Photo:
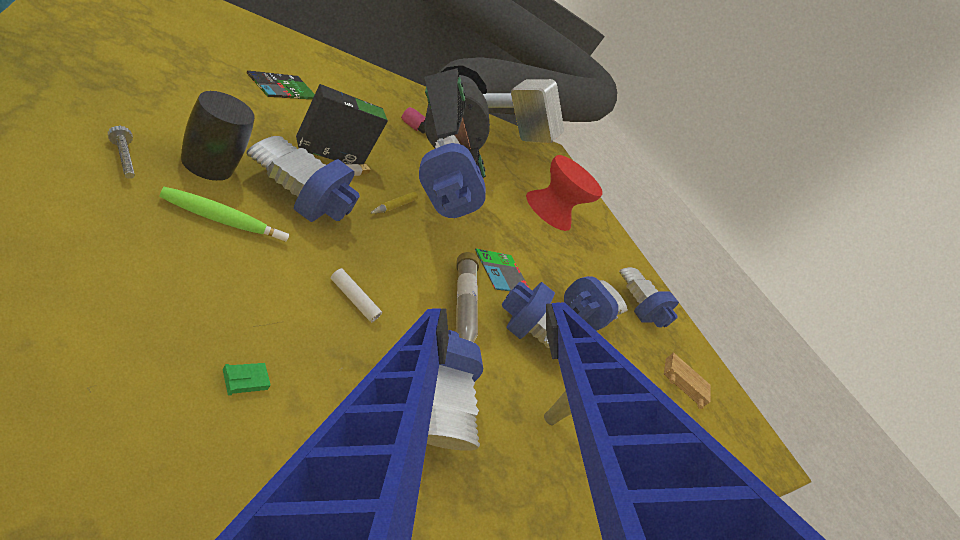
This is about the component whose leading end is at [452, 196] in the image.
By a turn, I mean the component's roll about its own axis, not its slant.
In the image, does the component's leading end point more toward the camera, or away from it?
toward

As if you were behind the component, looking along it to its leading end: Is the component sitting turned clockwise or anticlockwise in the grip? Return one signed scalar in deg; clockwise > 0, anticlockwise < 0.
9

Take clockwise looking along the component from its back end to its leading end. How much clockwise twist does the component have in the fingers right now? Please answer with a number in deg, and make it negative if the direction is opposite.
9

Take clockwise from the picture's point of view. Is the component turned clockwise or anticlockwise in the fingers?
anticlockwise
